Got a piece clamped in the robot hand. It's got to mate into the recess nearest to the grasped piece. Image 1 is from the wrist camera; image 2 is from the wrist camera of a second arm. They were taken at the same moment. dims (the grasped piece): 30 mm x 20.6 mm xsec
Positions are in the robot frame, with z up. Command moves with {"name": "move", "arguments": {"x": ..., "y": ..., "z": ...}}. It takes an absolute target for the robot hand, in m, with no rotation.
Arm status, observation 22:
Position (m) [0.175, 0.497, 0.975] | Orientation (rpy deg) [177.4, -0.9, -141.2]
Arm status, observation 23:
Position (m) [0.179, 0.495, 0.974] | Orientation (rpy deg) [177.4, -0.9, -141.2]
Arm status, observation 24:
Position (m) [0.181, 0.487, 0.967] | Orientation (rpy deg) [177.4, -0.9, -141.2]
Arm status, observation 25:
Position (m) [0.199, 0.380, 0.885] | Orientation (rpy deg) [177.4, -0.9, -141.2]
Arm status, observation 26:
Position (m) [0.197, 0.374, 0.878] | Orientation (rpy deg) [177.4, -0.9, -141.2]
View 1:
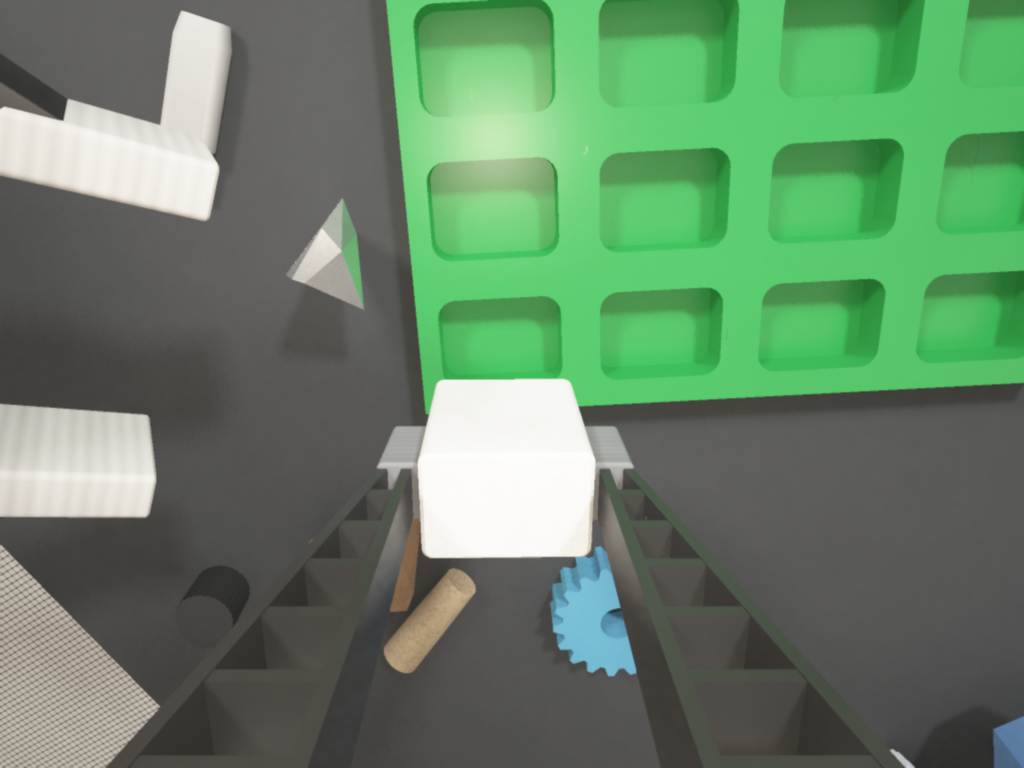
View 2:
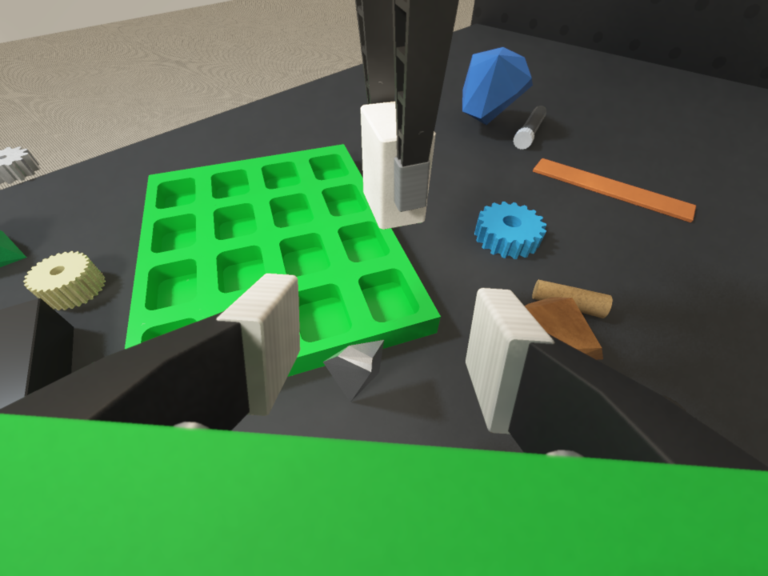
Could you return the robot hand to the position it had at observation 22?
{"name": "move", "arguments": {"x": 0.175, "y": 0.497, "z": 0.975}}
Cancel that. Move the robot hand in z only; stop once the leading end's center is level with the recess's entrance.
{"name": "move", "arguments": {"x": 0.197, "y": 0.374, "z": 0.817}}
